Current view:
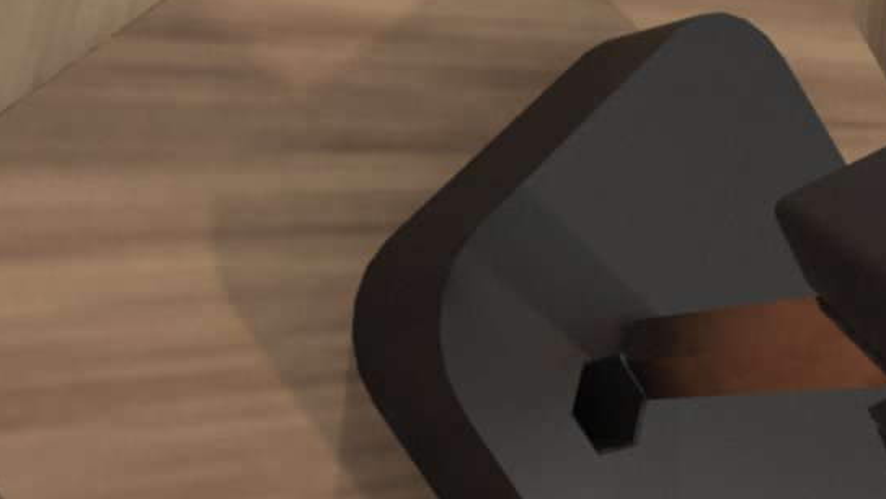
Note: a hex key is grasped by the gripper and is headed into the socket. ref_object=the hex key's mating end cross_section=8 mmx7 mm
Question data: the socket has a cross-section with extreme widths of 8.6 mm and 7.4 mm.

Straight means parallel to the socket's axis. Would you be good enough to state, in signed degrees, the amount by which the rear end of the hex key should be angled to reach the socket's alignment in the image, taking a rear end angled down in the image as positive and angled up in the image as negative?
+5°
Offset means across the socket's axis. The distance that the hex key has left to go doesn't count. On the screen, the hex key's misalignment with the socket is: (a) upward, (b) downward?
(a) upward
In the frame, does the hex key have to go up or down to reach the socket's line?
It has to go down in the frame.
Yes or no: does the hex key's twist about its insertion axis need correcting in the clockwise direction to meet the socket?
No
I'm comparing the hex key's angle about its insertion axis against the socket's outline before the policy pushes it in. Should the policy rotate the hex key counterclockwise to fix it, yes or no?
Yes.
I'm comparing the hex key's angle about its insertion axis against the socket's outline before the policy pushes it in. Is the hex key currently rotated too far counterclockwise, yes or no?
No.
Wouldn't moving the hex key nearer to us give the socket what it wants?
Yes
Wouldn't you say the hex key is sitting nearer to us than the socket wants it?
No
